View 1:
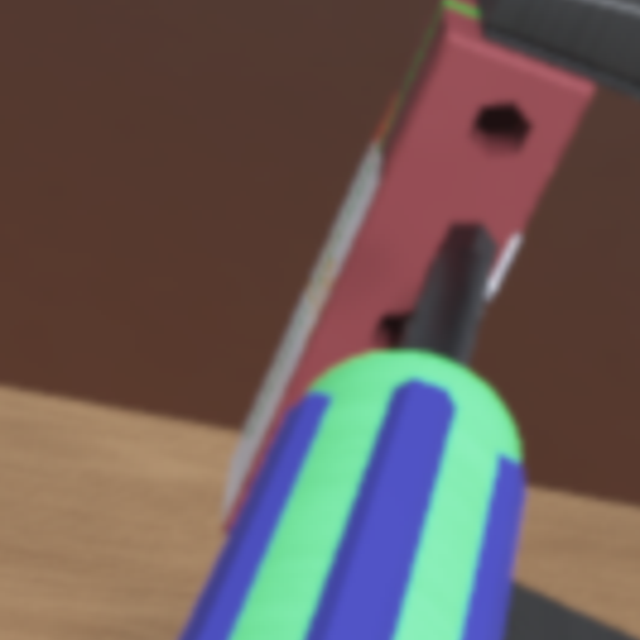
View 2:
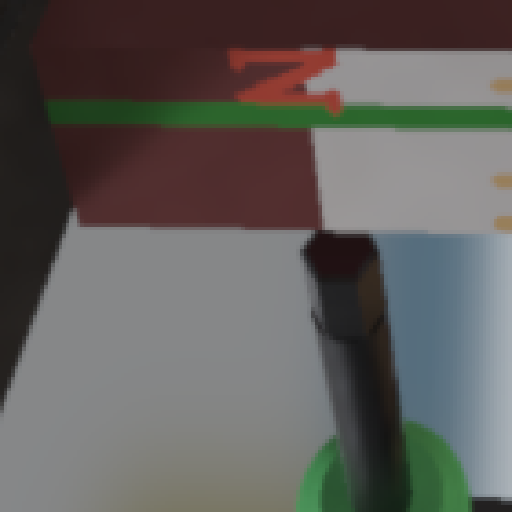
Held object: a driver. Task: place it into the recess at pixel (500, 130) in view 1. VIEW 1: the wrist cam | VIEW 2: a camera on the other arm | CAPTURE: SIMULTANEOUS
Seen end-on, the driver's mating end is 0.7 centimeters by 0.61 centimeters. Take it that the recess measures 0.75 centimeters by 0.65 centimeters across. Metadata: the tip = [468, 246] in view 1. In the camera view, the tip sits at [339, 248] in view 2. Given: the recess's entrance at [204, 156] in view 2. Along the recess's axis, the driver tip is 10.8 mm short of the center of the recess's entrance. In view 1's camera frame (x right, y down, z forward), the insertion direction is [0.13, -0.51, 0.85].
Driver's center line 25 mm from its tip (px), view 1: [442, 327]
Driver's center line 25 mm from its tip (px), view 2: [361, 380]
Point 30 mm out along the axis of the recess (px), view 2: [245, 374]
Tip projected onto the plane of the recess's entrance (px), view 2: [329, 162]
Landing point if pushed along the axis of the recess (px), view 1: [464, 211]

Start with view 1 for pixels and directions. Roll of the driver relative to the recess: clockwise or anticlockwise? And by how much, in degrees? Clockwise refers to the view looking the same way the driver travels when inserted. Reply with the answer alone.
Clockwise, 2 deg

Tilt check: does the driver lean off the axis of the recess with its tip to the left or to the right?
Right

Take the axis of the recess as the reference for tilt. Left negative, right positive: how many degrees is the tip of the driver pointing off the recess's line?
7°

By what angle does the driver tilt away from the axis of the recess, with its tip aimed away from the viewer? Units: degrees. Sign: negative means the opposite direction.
5

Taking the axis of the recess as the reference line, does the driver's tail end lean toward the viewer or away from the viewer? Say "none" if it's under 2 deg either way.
Toward

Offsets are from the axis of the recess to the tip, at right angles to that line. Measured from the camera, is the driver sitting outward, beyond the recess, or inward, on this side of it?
Outward

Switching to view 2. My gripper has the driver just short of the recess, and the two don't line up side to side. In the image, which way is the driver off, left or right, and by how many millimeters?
Right, 9.9 mm

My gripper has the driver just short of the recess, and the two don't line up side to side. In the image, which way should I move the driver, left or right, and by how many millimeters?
Left, 9.9 mm
